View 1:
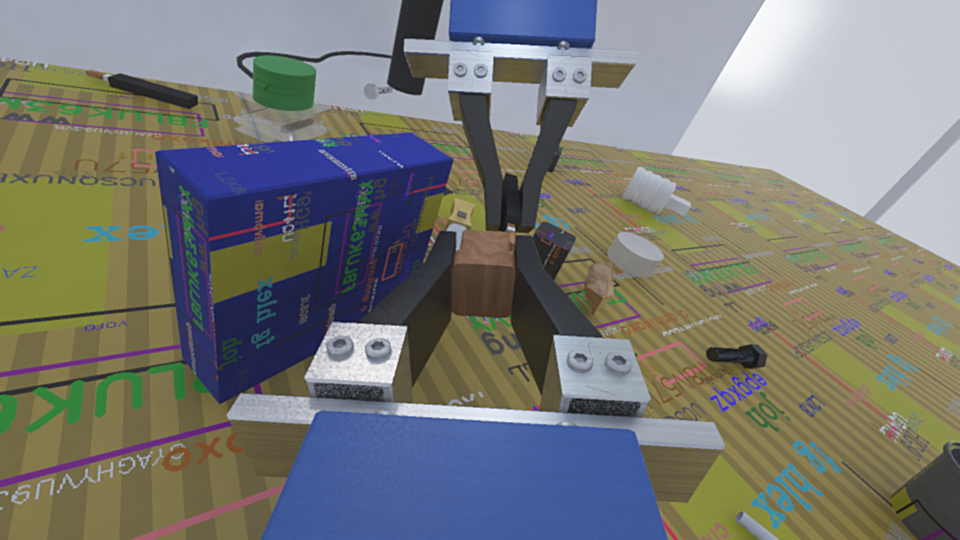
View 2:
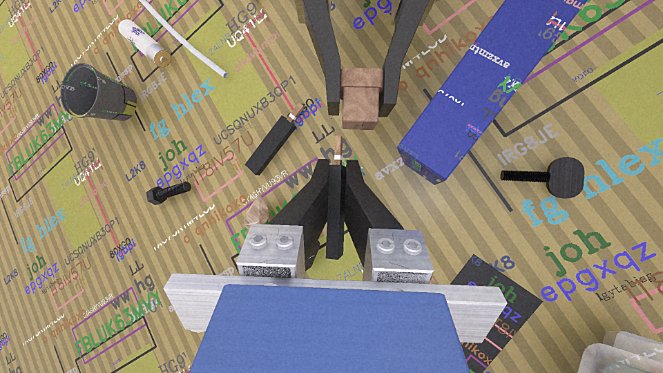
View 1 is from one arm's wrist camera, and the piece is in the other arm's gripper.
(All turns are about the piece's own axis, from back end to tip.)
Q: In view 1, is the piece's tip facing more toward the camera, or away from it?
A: toward
